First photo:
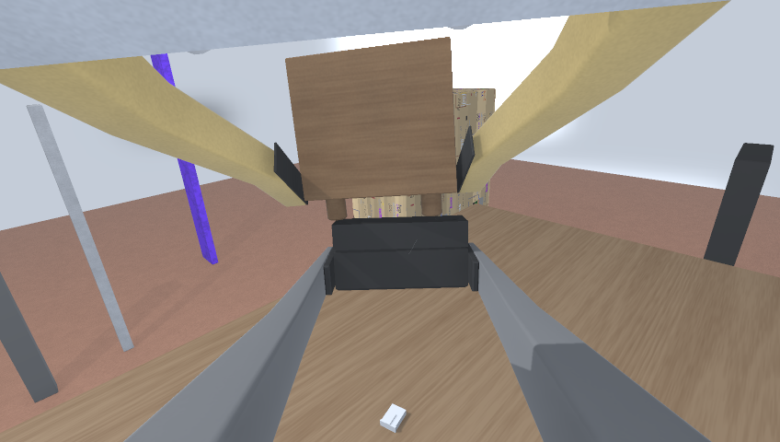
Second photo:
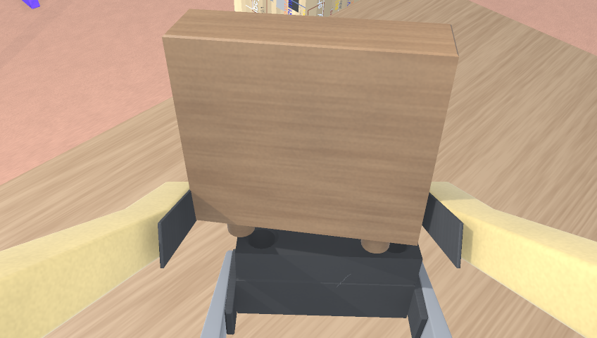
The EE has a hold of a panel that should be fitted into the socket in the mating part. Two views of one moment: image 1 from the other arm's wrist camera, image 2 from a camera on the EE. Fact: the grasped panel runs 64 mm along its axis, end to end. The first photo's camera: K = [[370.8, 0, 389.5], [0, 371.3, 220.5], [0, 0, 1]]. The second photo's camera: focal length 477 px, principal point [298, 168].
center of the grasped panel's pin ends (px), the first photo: [383, 216]
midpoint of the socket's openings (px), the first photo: [399, 219]
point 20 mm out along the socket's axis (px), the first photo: [397, 171]
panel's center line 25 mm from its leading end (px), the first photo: [378, 155]
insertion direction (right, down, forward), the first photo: [0.03, 0.98, 0.17]
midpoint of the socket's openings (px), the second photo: [328, 238]
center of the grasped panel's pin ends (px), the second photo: [307, 236]
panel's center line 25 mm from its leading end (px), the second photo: [308, 170]
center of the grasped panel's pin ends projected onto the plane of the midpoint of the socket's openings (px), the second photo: [306, 240]
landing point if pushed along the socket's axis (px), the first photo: [383, 220]

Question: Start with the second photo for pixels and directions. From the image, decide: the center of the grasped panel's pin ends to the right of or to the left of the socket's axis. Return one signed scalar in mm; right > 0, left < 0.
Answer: -6

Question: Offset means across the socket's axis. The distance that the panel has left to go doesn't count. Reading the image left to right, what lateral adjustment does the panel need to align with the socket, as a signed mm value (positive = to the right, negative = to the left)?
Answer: +6 mm

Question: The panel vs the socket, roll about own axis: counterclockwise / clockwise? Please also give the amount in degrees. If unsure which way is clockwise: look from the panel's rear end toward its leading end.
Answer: 9° clockwise

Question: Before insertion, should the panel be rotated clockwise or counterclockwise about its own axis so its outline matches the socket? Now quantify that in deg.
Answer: 9° counterclockwise

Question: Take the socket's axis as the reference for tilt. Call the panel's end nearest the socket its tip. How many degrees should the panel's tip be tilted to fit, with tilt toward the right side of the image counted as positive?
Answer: -2°

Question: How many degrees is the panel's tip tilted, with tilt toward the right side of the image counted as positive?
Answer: 2°

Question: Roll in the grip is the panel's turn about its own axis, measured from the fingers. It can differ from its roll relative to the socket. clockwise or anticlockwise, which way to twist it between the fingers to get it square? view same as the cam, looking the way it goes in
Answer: anticlockwise

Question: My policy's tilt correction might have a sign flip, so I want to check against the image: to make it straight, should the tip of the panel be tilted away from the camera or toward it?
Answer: The tip should be tilted toward the camera.

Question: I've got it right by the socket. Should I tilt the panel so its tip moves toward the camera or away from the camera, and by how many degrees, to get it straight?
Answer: Tip toward the camera, 3°

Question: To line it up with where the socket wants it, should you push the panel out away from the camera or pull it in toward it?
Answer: Push out

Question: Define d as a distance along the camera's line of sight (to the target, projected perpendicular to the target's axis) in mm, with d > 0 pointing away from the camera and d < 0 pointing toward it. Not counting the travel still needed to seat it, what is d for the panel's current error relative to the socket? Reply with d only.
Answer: -2
